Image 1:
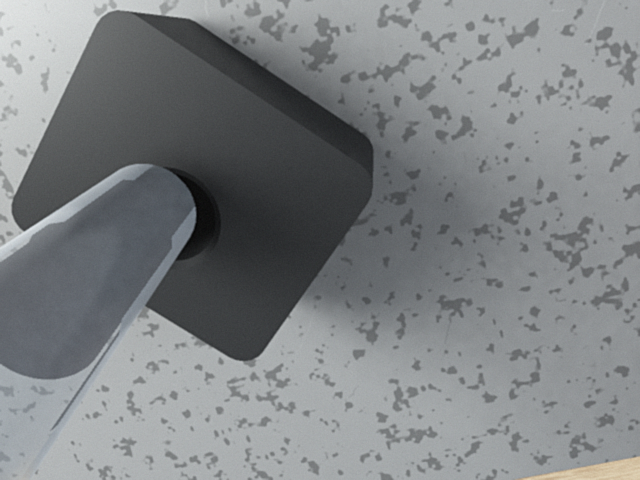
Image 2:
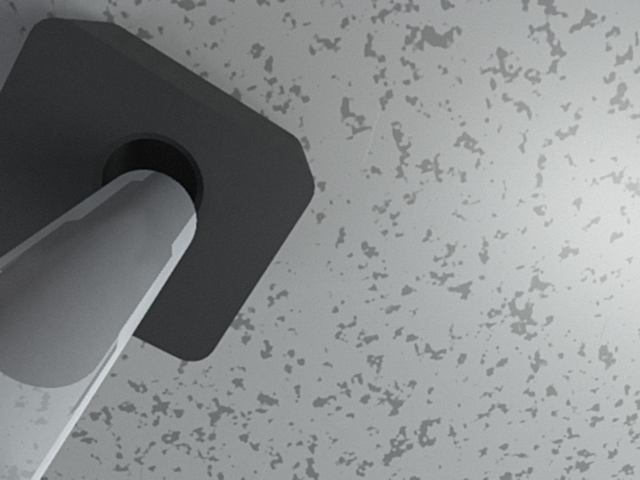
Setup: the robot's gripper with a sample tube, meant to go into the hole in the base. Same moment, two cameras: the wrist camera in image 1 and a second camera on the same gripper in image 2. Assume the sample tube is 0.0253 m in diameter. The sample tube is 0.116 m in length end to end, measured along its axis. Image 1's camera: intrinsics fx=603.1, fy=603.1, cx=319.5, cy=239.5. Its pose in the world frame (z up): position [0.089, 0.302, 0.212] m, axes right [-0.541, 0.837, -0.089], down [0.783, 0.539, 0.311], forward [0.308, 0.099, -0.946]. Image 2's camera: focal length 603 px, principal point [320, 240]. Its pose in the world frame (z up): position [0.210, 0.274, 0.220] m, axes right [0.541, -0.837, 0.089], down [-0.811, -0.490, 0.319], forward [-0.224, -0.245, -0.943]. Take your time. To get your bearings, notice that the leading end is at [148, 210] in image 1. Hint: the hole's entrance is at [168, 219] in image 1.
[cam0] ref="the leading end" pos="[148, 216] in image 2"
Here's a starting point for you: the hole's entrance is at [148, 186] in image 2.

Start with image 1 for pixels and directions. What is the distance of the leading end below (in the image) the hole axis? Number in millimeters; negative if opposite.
-6
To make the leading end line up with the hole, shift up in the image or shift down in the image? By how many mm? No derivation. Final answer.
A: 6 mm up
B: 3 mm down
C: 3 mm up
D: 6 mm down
D
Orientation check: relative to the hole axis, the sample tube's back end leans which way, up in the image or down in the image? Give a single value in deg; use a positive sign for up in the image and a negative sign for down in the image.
0
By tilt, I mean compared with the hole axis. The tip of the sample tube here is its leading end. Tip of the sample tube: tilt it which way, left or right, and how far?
5° to the right
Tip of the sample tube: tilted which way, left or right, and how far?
5° to the left
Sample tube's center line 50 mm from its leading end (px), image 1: [74, 284]
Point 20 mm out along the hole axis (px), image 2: [133, 206]
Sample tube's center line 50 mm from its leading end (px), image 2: [75, 292]
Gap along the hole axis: 11 mm
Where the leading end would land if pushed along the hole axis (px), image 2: [155, 205]
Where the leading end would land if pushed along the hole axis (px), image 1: [161, 200]
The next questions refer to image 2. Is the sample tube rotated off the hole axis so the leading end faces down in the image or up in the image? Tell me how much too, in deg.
0°
